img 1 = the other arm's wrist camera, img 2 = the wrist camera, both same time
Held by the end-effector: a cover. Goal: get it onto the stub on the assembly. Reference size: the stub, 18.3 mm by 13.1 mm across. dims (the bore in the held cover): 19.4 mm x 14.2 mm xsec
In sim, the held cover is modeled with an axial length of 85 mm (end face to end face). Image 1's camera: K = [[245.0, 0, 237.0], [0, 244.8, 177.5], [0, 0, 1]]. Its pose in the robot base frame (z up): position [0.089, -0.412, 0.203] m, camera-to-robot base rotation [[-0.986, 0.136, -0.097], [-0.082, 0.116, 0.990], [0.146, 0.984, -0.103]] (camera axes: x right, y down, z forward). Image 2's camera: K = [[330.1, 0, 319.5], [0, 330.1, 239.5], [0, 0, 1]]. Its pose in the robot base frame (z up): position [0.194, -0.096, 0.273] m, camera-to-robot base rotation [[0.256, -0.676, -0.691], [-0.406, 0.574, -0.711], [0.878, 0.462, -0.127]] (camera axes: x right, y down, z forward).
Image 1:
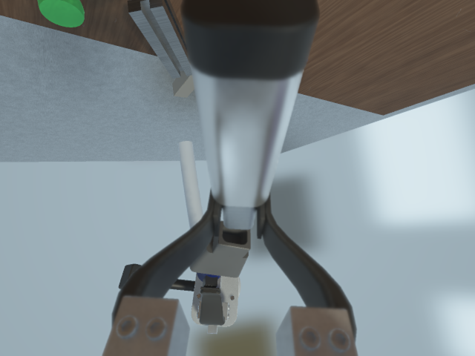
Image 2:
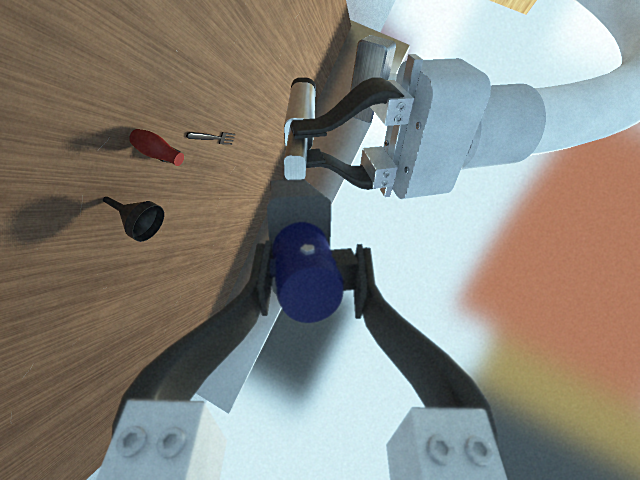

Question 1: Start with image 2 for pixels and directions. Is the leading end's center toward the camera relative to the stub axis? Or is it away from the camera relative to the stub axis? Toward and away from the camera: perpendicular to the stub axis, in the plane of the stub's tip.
toward
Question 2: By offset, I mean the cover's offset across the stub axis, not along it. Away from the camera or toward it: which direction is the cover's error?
Toward the camera.
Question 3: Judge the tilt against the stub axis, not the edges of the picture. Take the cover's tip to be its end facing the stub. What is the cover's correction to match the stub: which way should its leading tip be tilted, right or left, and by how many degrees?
Right, 8 degrees
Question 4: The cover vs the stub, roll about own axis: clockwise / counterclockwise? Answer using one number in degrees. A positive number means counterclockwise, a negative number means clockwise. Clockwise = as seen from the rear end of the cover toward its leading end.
0
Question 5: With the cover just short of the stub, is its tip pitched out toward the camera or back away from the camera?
Back away from the camera
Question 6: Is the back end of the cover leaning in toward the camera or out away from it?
toward
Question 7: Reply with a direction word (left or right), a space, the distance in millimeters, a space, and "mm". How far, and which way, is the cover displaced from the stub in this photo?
left 1.3 mm
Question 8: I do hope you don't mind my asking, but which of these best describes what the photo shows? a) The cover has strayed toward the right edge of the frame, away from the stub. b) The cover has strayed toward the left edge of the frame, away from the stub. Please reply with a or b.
b
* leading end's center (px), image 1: (235, 234)
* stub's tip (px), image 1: (238, 218)
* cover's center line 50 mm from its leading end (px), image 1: (217, 259)
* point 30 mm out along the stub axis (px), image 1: (238, 234)
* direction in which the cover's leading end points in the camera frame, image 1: [0.32, -0.61, -0.73]
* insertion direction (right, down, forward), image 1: [0.01, -0.51, -0.86]
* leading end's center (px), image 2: (288, 201)
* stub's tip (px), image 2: (294, 168)
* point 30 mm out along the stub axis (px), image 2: (291, 198)
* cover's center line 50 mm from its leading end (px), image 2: (299, 245)
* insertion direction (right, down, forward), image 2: [0.01, -0.71, 0.70]
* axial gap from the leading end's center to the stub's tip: 34.8 mm
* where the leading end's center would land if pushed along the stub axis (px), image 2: (293, 165)
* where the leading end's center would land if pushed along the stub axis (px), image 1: (235, 217)
